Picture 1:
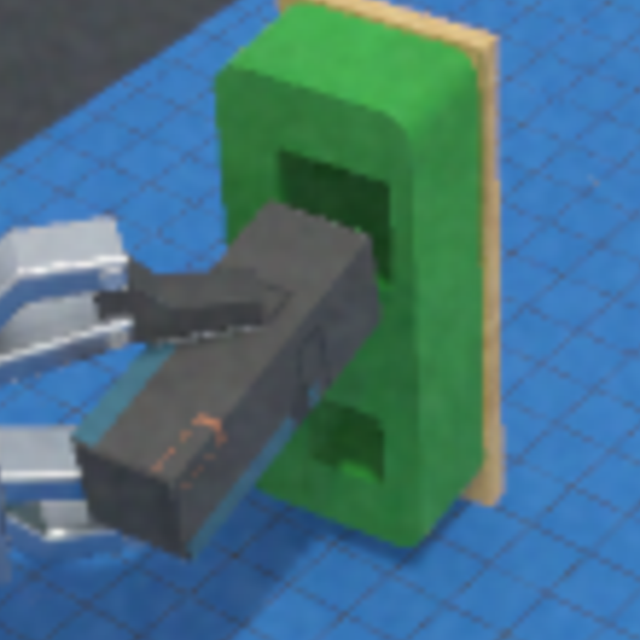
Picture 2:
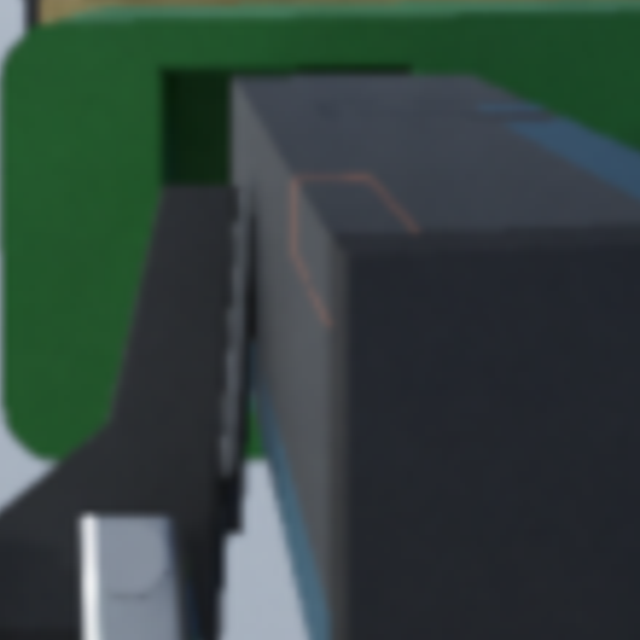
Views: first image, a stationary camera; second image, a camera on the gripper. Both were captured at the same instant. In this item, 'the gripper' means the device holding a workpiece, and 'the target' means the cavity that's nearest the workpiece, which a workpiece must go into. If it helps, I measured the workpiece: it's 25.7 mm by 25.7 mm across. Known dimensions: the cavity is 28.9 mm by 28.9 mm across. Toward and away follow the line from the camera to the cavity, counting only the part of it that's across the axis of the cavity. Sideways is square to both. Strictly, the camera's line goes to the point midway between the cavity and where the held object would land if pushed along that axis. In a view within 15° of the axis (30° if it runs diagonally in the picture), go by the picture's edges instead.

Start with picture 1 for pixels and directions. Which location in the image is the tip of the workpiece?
(327, 257)
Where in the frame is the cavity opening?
(334, 219)
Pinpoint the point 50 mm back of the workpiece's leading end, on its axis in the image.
(201, 412)
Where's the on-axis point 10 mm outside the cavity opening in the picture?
(309, 243)
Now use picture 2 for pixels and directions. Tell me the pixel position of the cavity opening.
(288, 194)
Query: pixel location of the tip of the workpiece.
(350, 193)
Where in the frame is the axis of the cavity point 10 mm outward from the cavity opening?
(284, 212)
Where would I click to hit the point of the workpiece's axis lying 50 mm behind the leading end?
(454, 326)
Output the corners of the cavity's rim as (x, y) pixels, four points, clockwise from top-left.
(158, 67), (414, 63), (419, 322), (161, 326)
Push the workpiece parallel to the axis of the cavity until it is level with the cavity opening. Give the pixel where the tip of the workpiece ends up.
(350, 185)
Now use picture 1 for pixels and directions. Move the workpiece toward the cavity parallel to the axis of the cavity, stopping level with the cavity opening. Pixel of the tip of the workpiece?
(339, 246)
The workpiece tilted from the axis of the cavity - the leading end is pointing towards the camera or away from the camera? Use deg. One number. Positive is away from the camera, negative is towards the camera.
-7
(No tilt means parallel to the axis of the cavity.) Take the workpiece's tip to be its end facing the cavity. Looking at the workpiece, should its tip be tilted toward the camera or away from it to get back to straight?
away
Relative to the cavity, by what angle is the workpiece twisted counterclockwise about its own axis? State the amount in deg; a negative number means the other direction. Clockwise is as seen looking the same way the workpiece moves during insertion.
-1
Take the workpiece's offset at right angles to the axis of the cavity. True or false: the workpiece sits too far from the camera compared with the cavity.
True
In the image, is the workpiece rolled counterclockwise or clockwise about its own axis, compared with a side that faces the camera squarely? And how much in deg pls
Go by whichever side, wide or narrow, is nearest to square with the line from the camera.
counterclockwise, 32°
